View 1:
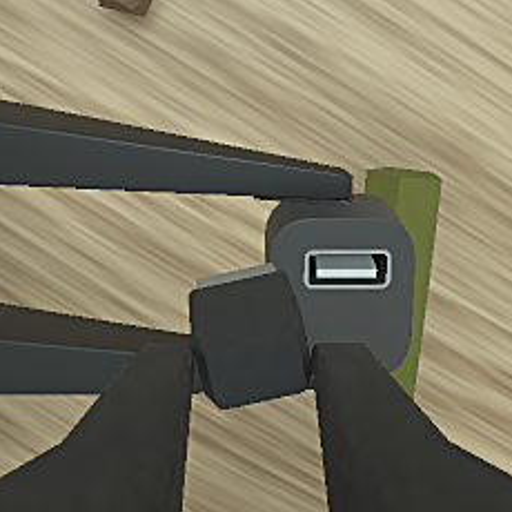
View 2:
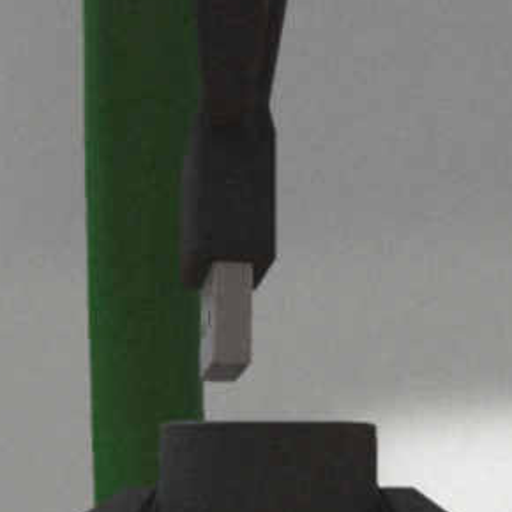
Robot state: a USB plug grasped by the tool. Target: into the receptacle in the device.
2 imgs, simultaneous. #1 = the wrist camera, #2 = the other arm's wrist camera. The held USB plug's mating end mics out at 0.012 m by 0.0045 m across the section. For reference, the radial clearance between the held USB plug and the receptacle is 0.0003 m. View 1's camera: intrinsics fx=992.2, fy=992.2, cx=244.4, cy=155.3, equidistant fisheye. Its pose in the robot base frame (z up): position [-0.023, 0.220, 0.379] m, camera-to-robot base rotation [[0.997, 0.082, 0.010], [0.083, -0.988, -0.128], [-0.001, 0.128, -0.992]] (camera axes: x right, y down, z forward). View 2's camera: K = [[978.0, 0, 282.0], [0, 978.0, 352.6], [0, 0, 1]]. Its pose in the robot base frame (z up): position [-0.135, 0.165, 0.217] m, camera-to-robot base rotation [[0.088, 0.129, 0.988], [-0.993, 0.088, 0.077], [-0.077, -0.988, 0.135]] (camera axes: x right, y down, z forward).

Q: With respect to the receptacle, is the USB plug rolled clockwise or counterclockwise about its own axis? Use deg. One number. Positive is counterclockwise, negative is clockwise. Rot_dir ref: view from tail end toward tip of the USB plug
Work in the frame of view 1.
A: 12

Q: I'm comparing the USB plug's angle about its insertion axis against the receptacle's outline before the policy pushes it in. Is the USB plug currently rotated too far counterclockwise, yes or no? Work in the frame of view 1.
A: Yes.

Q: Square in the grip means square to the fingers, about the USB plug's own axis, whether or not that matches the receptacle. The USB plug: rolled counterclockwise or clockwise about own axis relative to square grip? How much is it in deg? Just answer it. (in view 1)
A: 12° counterclockwise

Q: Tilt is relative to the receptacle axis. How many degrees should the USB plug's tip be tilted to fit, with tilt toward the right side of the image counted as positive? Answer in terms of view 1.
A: 4°

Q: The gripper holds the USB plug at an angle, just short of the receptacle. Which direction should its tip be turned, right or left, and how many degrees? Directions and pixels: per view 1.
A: Right, 4 degrees
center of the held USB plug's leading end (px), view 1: [237, 283]
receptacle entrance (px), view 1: [347, 269]
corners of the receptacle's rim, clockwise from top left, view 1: [308, 254], [387, 253], [386, 284], [307, 284]
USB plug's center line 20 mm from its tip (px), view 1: [247, 331]
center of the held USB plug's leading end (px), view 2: [224, 373]
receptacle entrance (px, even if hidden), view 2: [229, 427]
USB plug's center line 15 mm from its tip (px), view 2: [226, 251]
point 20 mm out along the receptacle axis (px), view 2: [230, 281]
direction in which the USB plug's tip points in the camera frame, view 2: [0.00, 0.98, -0.21]
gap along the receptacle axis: 5.3 mm
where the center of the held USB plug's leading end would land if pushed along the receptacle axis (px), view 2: [224, 417]
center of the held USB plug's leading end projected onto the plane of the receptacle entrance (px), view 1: [237, 272]

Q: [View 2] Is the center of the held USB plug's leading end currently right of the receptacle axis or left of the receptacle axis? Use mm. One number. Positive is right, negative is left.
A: -0.6
